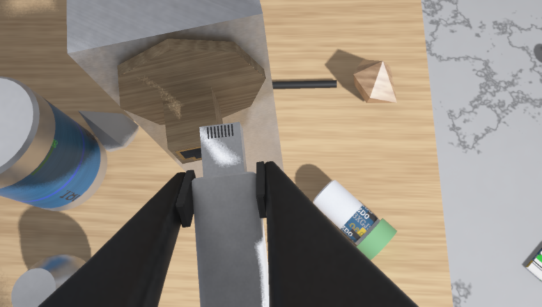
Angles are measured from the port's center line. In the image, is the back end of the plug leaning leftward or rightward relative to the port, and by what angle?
Leftward, 4°

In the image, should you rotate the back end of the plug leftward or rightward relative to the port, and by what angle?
Rightward, 4°

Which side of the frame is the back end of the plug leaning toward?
Left

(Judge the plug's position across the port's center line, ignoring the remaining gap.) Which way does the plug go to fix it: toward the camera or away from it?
Away from the camera, 19 mm.

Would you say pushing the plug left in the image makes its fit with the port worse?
No

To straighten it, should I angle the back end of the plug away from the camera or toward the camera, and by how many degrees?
Toward the camera, 8 degrees
